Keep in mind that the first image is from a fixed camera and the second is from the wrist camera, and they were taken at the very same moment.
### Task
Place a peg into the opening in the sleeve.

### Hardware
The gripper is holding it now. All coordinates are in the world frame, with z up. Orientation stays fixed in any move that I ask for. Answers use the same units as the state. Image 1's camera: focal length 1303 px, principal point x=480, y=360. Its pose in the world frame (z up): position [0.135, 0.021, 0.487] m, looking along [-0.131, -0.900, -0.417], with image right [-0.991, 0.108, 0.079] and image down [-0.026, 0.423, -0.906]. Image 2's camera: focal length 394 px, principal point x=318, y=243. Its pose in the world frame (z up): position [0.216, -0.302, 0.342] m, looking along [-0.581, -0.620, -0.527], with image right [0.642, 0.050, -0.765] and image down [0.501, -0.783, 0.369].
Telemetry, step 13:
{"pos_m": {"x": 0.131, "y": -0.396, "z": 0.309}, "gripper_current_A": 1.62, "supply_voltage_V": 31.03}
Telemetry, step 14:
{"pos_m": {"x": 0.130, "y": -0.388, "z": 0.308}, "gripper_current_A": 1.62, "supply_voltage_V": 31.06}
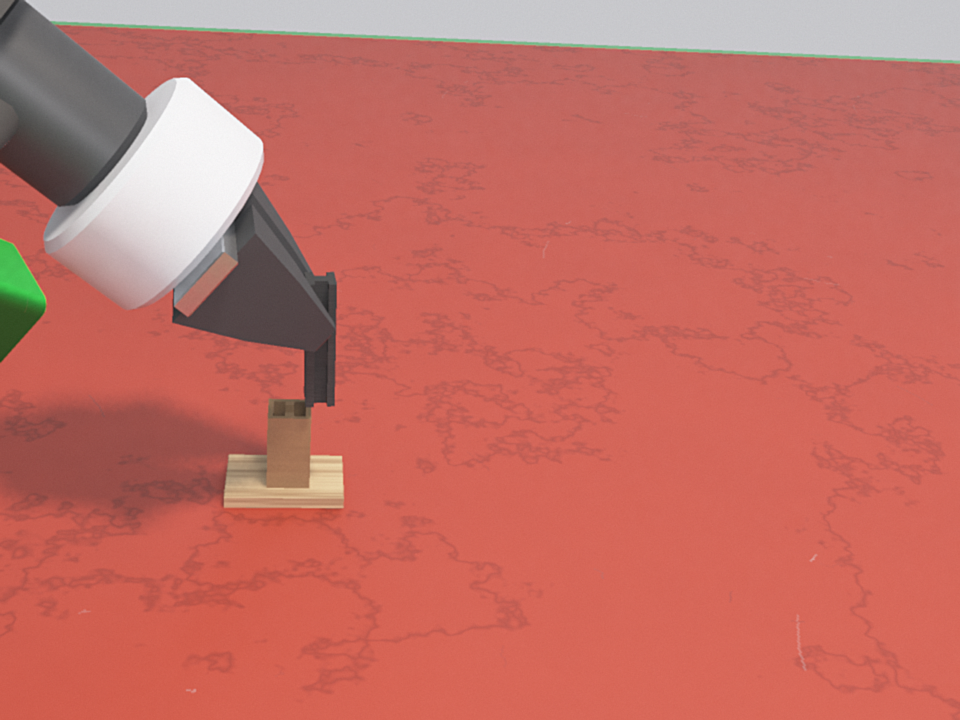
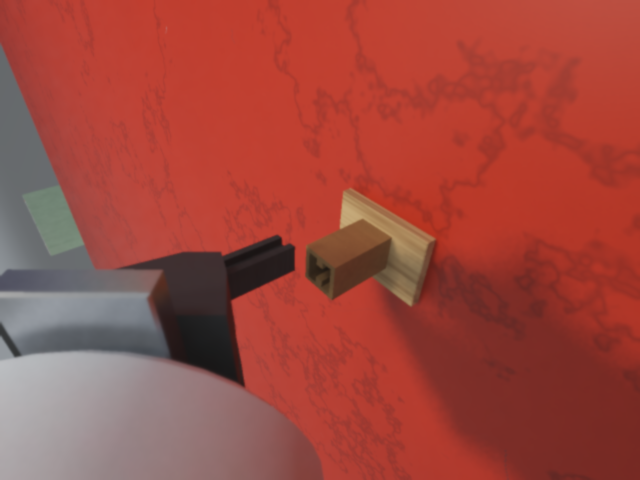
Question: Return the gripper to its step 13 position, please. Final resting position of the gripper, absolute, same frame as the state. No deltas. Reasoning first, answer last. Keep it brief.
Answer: Now at {"x": 0.130, "y": -0.388, "z": 0.308}
Move by {"x": 0.001, "y": -0.008, "z": 0.001}
x: 0.130 + 0.001 = 0.131
y: -0.388 - 0.008 = -0.396
z: 0.308 + 0.001 = 0.309
Final answer: {"x": 0.131, "y": -0.396, "z": 0.309}
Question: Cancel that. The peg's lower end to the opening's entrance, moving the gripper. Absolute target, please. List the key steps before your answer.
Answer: Now at {"x": 0.130, "y": -0.388, "z": 0.308}
Move by {"x": 0.010, "y": -0.006, "z": -0.007}
x: 0.130 + 0.010 = 0.140
y: -0.388 - 0.006 = -0.394
z: 0.308 - 0.007 = 0.301
Final answer: {"x": 0.140, "y": -0.394, "z": 0.301}
